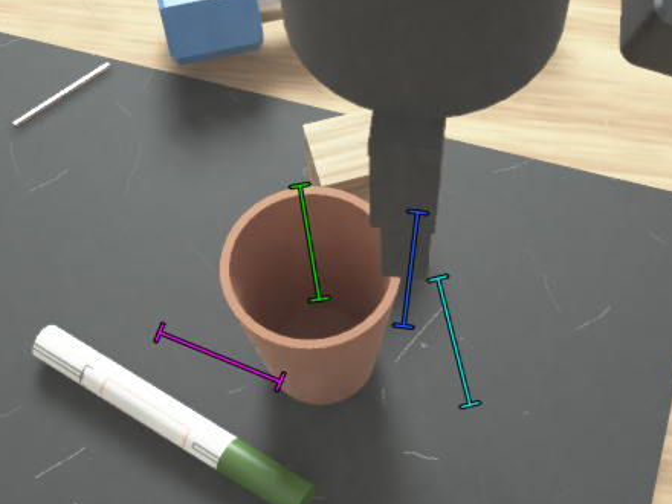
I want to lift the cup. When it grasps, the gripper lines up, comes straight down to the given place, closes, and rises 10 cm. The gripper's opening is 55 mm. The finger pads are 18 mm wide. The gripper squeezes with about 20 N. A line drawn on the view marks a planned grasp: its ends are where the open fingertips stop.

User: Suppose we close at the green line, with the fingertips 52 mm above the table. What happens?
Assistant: It's held firmly, and lifts cleanly.
